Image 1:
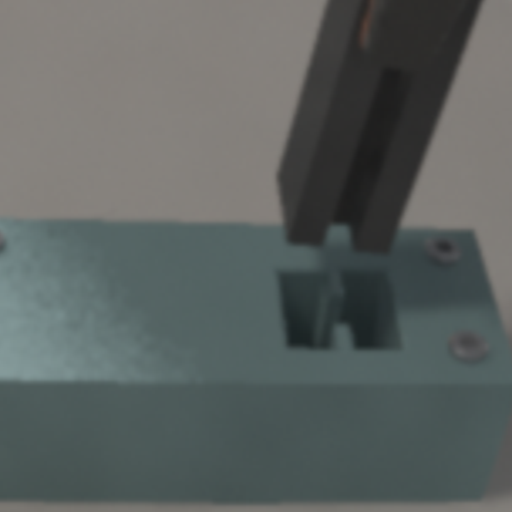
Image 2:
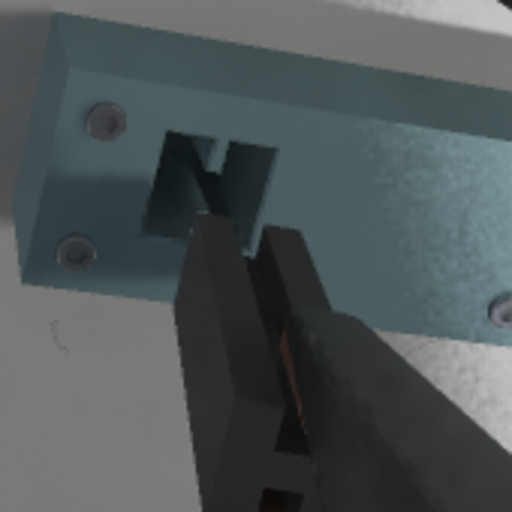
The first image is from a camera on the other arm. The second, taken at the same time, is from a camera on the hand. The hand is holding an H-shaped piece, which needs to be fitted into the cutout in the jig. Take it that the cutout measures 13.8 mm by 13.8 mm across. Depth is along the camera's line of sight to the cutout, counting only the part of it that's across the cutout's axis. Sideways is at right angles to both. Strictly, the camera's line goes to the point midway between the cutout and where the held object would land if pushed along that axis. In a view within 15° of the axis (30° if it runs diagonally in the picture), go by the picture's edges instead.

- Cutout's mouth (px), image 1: [339, 307]
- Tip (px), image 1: [331, 214]
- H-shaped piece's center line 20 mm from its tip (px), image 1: [377, 75]
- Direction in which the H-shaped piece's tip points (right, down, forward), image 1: [-0.22, 0.71, 0.67]
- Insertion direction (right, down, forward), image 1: [-0.10, 0.74, 0.67]
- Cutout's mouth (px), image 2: [208, 192]
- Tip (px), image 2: [236, 269]
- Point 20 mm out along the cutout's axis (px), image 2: [247, 276]
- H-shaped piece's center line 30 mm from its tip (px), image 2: [275, 419]
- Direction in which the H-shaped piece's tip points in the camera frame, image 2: [-0.03, -0.26, 0.96]
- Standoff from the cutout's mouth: 11 mm
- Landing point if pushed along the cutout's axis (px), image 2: [216, 224]
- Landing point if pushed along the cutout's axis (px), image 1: [319, 284]

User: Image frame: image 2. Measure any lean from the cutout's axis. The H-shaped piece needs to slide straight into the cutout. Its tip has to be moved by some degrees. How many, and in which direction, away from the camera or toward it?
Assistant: 6 degrees, toward the camera.

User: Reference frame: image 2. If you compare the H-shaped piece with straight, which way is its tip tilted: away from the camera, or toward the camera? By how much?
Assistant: Away from the camera, 6 degrees

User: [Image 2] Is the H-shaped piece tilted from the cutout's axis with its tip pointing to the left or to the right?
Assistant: Right

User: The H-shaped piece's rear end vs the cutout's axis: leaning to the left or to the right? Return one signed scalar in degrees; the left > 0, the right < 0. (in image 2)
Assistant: 4

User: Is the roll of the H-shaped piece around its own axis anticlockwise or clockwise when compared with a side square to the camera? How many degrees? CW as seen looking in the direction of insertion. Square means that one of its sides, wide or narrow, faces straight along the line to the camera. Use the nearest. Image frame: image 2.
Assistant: Clockwise, 26°

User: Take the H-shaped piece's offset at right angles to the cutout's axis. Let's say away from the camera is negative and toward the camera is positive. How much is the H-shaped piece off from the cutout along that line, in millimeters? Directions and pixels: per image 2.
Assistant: -4 mm

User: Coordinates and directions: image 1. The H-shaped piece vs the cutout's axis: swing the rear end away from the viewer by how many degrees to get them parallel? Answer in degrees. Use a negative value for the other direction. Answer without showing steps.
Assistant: 0
